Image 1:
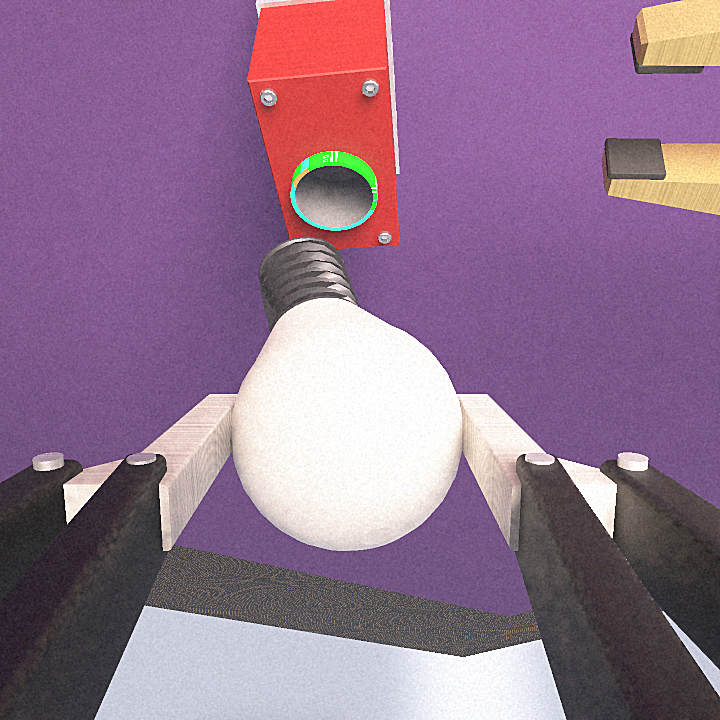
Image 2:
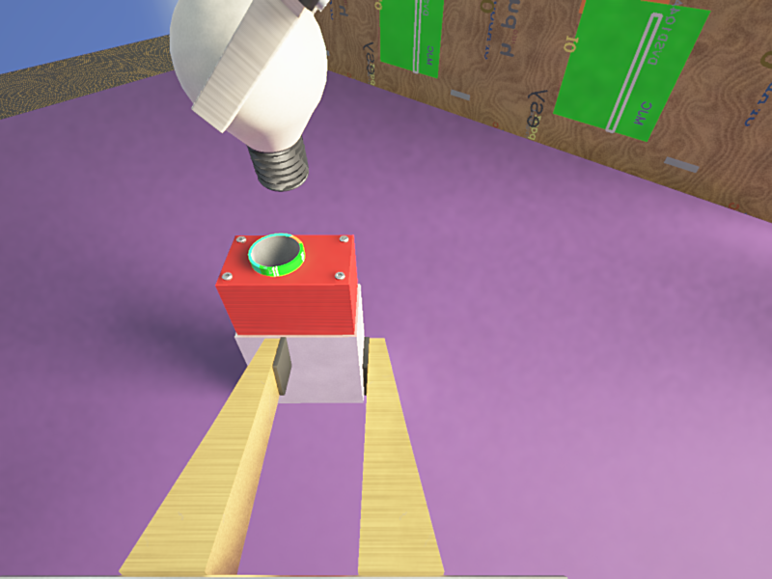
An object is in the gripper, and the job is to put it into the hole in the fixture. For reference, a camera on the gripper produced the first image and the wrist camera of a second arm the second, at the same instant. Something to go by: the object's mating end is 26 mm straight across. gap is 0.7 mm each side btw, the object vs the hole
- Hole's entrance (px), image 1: (334, 197)
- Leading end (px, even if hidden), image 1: (300, 268)
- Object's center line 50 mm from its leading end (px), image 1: (339, 403)
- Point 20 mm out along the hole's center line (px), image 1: (332, 237)
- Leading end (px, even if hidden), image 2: (283, 173)
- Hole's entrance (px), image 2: (276, 250)
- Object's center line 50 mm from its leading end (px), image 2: (258, 80)
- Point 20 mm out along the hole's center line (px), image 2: (268, 222)
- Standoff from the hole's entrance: 4.43 cm
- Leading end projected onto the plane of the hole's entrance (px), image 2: (298, 242)
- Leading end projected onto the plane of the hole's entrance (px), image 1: (307, 172)
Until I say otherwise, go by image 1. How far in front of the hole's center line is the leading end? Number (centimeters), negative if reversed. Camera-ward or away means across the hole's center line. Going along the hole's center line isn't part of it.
0.98
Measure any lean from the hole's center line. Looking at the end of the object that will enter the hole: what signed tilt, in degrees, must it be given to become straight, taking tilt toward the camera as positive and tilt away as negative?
4.7°
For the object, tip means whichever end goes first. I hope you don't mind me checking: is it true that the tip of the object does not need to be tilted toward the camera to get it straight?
No
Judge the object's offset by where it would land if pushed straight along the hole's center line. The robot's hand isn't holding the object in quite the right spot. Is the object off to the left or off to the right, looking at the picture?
It's off to the left.
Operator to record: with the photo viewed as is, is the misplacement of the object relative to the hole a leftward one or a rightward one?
Leftward
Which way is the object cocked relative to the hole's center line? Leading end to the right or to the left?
Left
